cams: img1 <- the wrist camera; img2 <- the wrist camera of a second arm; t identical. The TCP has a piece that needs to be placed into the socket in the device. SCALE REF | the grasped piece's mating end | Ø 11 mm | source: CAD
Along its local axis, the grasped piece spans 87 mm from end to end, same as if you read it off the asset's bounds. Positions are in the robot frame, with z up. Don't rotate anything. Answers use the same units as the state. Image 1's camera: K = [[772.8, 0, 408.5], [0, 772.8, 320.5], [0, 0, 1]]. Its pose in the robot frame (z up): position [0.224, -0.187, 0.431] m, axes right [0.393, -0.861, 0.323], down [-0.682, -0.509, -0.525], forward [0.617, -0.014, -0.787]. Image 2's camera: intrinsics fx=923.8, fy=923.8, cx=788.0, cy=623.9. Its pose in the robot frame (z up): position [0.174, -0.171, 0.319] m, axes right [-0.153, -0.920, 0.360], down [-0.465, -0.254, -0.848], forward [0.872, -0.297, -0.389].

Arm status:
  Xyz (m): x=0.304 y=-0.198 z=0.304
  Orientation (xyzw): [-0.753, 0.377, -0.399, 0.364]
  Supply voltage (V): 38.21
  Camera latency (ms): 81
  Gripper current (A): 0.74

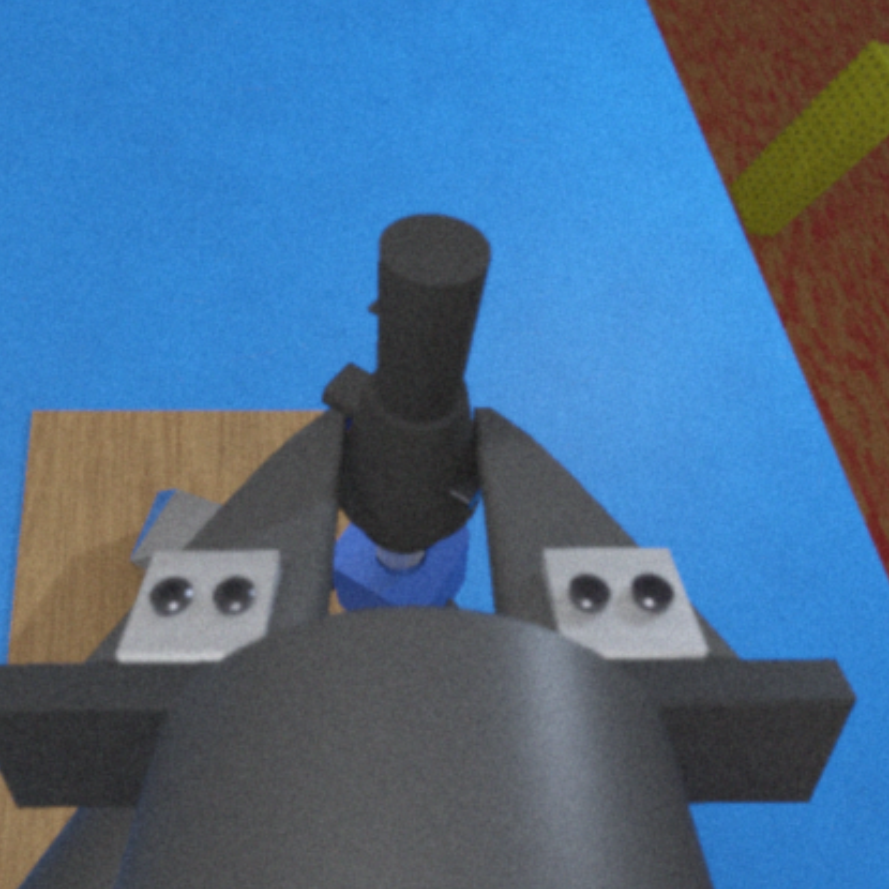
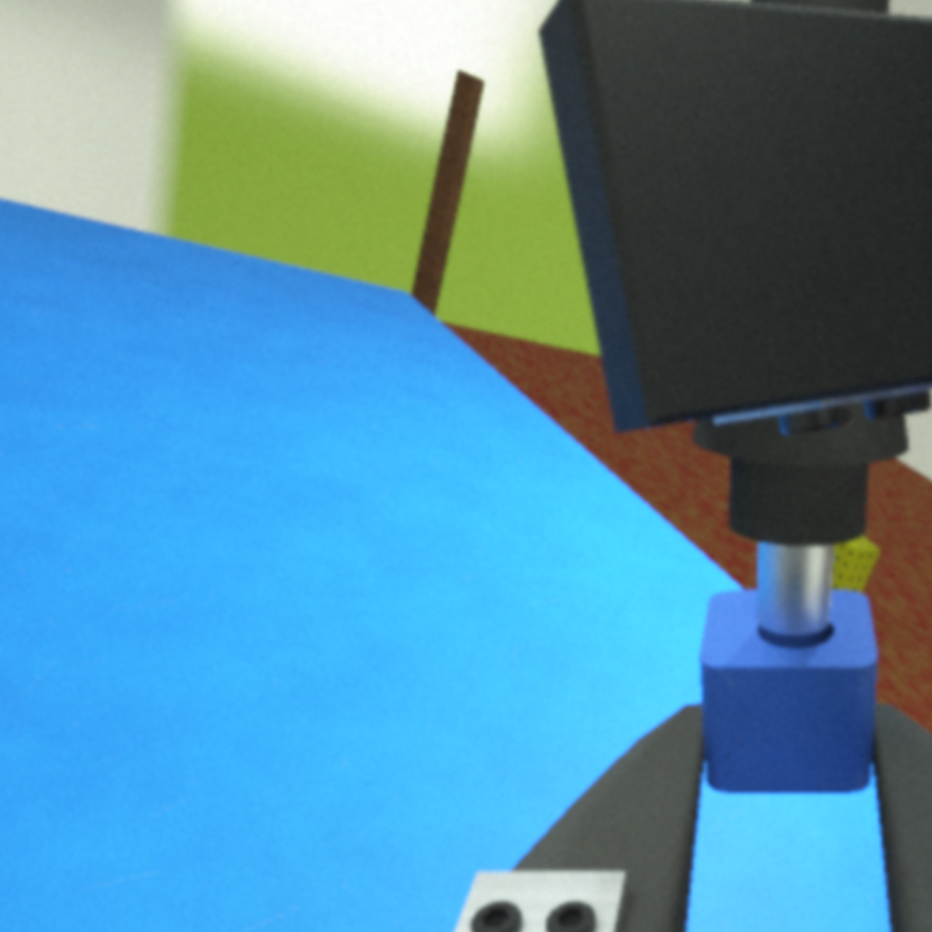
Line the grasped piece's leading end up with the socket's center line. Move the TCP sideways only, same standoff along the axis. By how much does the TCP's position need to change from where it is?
x=0.000 y=0.000 z=0.000
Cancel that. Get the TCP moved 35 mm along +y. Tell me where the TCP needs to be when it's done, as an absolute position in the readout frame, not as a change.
x=0.304 y=-0.163 z=0.304
